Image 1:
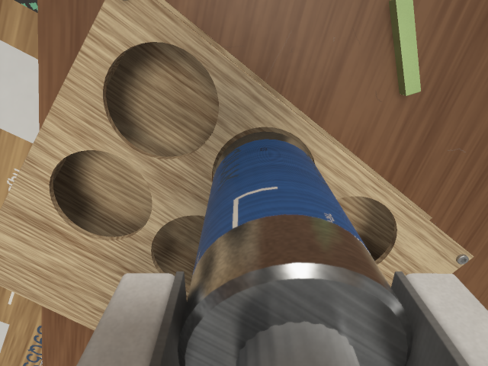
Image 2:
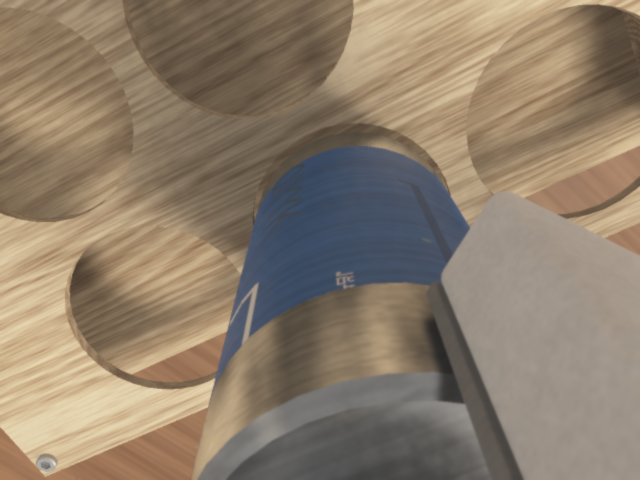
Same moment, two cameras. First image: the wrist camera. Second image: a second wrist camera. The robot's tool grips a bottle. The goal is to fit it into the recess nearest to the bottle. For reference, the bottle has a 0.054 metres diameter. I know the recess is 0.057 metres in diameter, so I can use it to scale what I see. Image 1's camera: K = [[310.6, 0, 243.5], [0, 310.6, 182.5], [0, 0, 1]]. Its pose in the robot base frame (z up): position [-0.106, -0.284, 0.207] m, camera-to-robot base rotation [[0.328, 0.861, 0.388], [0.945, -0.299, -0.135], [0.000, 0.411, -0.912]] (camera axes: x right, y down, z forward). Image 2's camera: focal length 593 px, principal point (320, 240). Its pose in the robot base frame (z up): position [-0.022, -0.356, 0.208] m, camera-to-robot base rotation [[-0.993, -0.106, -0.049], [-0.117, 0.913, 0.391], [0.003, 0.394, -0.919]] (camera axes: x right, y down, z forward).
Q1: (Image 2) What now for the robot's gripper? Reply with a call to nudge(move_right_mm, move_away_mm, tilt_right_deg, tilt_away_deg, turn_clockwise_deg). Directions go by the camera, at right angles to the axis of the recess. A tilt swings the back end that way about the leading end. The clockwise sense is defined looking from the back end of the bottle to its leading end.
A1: nudge(0.0, 0.0, 0, -1, 0)
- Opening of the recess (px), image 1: (263, 178)
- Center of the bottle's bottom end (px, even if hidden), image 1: (264, 179)
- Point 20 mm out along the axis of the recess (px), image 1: (266, 194)
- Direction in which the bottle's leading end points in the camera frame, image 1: [-0.01, -0.40, 0.91]
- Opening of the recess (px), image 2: (352, 222)
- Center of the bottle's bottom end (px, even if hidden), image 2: (353, 224)
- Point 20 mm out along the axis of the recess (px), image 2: (356, 251)
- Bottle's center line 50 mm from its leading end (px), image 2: (367, 317)
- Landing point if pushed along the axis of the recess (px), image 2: (352, 222)
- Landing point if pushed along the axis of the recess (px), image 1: (263, 178)
